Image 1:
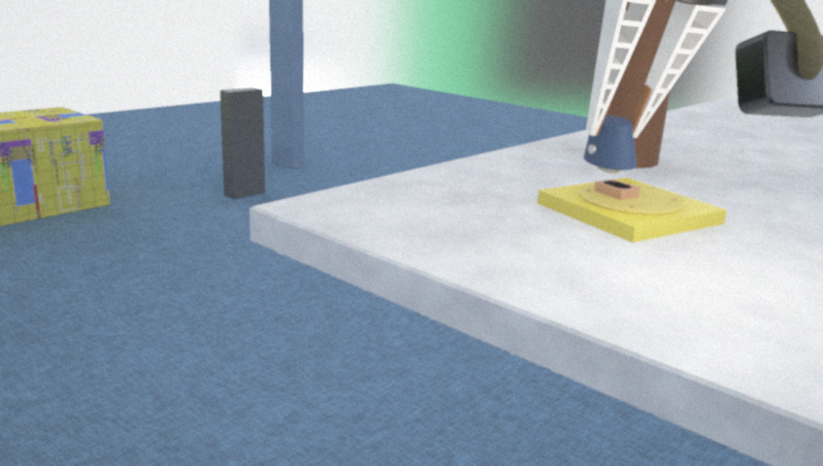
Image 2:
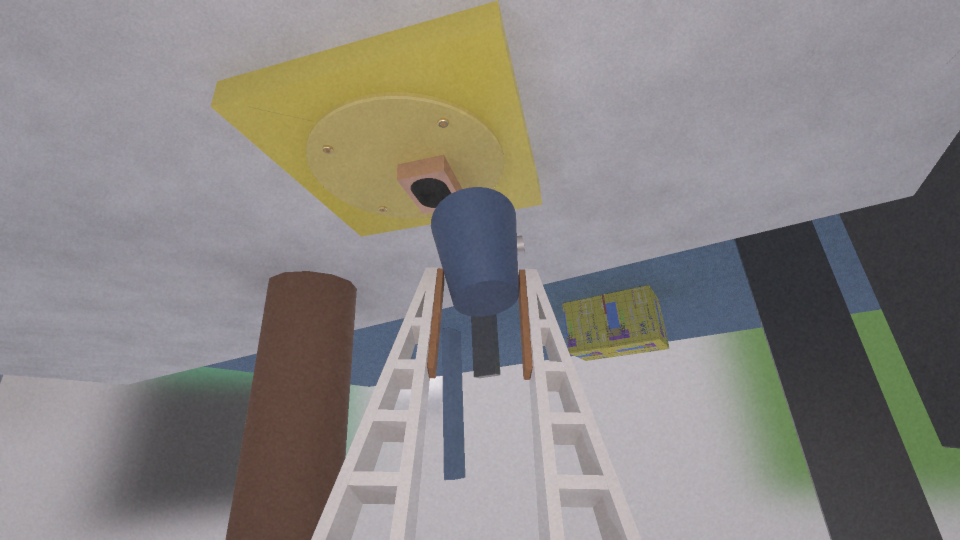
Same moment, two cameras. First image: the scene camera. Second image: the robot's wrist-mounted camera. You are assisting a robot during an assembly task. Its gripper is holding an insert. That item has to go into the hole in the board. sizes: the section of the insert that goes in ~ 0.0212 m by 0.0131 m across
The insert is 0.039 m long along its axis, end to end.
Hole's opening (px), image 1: (617, 184)
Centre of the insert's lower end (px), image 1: (608, 169)
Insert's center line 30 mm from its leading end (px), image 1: (611, 131)
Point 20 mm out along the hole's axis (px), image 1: (620, 160)
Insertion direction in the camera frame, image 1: [-0.05, 0.94, 0.33]
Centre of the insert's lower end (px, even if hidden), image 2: (471, 211)
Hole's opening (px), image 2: (432, 194)
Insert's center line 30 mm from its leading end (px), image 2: (482, 278)
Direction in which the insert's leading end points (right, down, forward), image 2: [-0.14, -0.90, 0.41]
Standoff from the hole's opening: 16 mm
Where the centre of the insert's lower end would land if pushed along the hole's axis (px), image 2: (470, 178)
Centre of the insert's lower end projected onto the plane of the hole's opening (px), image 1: (606, 188)
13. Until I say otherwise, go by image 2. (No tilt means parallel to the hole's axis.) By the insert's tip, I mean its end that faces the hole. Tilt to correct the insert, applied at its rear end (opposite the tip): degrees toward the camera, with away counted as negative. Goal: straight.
-2°
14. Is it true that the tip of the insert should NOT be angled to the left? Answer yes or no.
yes
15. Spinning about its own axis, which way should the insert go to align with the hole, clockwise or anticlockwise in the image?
It should go anticlockwise.
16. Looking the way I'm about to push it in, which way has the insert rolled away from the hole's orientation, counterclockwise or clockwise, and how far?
Clockwise, 12°.
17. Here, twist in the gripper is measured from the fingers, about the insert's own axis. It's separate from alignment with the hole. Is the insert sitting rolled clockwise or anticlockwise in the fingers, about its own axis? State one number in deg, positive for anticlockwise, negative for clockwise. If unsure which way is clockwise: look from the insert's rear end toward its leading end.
3
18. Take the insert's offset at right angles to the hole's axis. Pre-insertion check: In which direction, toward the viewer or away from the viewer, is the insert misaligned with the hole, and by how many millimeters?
Toward the viewer, 11 mm
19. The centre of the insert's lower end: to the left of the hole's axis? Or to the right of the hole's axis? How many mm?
Right, 16 mm
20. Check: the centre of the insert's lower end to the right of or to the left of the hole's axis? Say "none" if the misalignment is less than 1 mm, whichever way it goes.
Right
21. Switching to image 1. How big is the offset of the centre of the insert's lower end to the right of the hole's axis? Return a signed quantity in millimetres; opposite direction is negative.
-8
